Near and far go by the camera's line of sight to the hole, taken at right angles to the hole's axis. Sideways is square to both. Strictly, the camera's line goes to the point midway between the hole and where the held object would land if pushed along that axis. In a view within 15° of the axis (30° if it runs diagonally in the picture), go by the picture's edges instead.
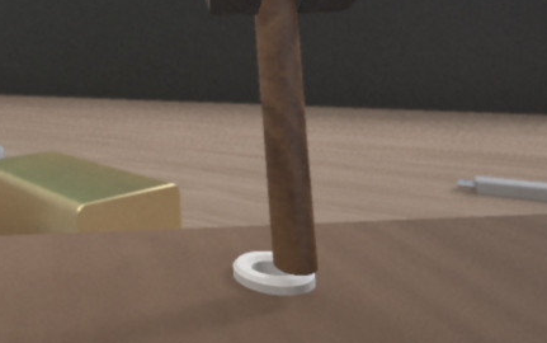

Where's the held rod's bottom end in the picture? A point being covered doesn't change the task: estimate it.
(295, 267)

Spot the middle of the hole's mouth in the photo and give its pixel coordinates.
(272, 264)

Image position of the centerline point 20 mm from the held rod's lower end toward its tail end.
(279, 60)

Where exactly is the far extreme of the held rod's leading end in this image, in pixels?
(294, 259)

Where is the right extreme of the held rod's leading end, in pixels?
(318, 270)

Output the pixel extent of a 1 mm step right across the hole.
10.3

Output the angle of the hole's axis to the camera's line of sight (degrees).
69°

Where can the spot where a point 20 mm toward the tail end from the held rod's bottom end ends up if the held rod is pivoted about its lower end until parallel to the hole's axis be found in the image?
(279, 60)

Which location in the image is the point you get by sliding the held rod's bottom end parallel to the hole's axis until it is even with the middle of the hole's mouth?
(296, 280)

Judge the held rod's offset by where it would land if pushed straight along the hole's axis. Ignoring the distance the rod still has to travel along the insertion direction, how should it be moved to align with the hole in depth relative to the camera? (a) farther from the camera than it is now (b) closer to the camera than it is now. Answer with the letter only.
a

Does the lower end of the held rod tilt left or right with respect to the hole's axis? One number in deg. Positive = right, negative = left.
0

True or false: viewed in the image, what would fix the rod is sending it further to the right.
False

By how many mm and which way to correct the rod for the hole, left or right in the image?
2.1 mm left
